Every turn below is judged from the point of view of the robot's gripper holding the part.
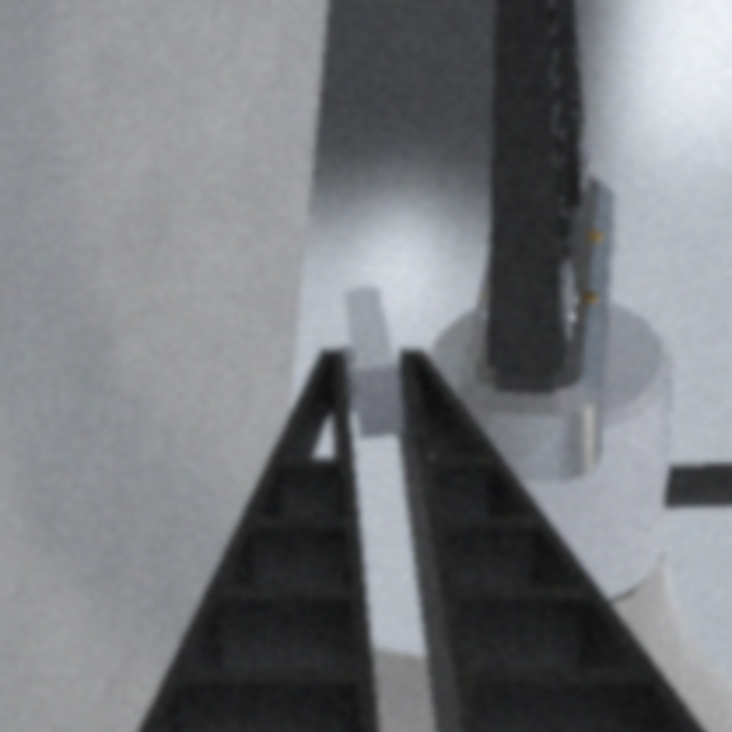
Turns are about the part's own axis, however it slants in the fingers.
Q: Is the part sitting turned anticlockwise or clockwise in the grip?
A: anticlockwise
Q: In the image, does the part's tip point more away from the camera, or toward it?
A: away
